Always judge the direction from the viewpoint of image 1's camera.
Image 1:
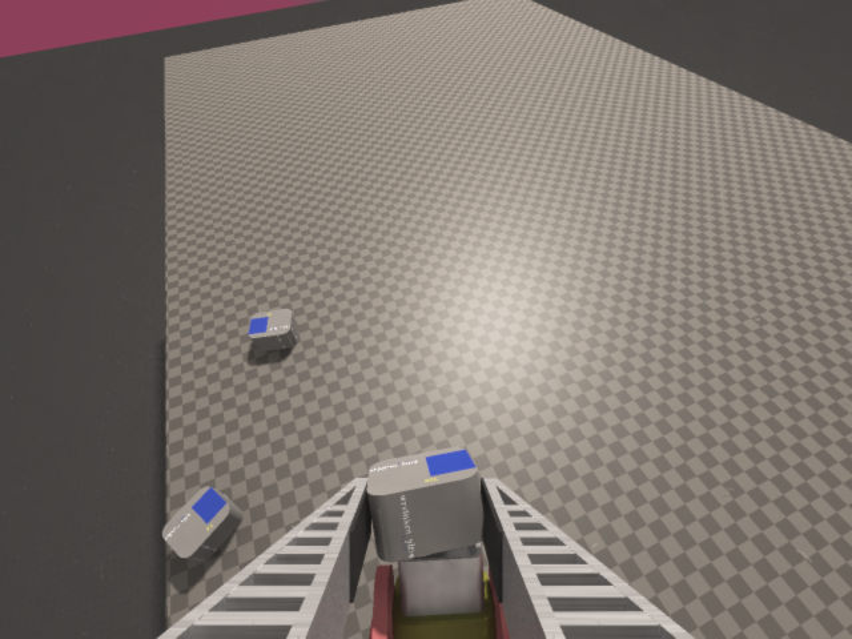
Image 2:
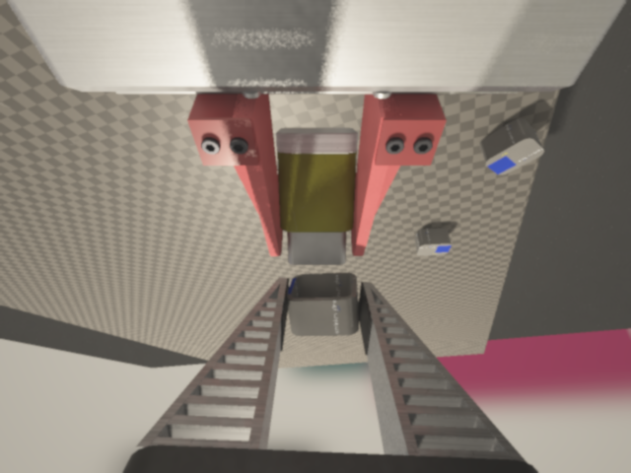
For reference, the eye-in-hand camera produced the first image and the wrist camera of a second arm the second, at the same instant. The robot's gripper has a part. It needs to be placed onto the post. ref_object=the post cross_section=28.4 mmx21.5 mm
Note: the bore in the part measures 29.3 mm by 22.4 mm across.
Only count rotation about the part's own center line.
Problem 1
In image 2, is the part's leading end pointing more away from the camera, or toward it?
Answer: Toward
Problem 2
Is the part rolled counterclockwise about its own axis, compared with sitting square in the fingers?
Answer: Yes
